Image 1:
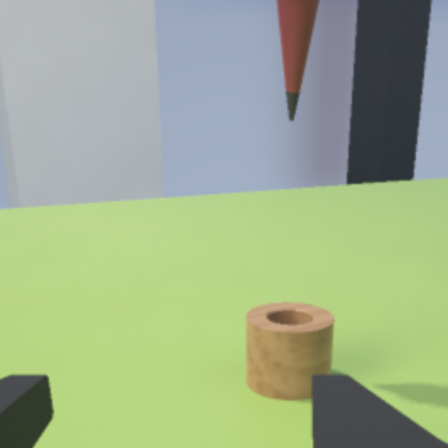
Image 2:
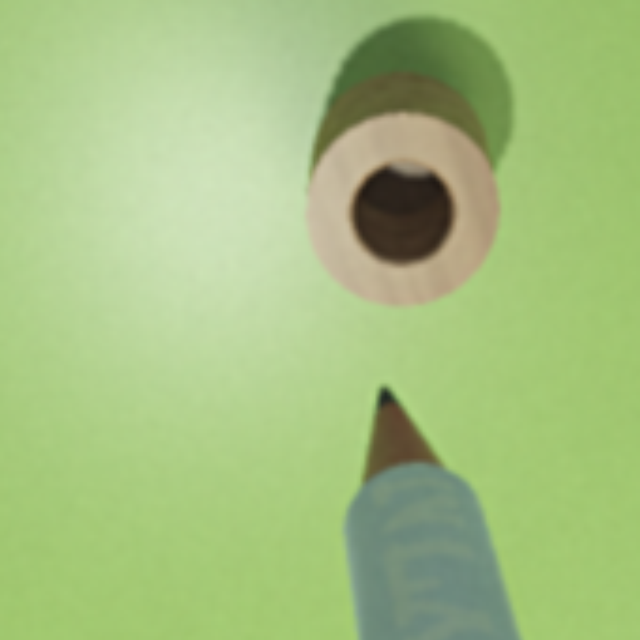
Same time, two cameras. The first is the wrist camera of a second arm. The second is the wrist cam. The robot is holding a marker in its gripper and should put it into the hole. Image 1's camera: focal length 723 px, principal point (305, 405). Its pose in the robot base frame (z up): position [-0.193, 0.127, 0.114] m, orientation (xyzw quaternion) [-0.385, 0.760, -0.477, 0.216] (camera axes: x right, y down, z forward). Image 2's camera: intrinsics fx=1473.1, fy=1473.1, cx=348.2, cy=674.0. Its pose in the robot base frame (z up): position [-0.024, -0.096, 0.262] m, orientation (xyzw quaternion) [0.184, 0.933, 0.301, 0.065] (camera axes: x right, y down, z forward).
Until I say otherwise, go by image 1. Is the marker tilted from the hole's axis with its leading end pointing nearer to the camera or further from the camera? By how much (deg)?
5° further
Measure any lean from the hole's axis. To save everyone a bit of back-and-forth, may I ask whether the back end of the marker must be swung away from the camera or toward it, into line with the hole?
Away
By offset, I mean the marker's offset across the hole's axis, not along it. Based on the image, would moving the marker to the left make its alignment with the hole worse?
Yes
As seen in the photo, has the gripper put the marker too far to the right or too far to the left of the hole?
It has put it too far to the left.
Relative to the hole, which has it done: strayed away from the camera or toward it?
away
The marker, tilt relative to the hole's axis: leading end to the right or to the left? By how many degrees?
2° left
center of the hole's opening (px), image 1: (290, 316)
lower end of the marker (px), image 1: (291, 120)
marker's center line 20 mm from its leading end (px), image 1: (295, 51)
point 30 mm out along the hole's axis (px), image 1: (292, 232)
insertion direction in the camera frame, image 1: [-0.04, 0.89, 0.45]
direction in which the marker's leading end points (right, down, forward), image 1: [-0.07, 0.85, 0.52]
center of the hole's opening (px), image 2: (402, 214)
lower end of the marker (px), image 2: (384, 390)
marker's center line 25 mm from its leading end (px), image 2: (404, 484)
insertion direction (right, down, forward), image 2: [0.01, -0.59, 0.81]
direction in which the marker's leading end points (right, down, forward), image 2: [-0.07, -0.58, 0.81]
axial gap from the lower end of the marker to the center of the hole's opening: 64.8 mm
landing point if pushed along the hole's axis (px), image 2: (381, 218)
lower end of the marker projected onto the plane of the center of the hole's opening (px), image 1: (285, 313)
